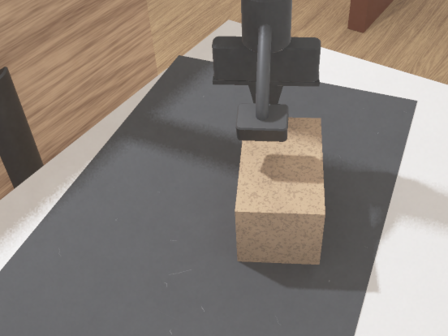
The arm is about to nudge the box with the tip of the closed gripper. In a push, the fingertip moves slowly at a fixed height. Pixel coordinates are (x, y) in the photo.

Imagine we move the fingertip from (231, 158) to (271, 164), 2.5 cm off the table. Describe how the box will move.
It slides, and turns clockwise by about 20° (seen from above).
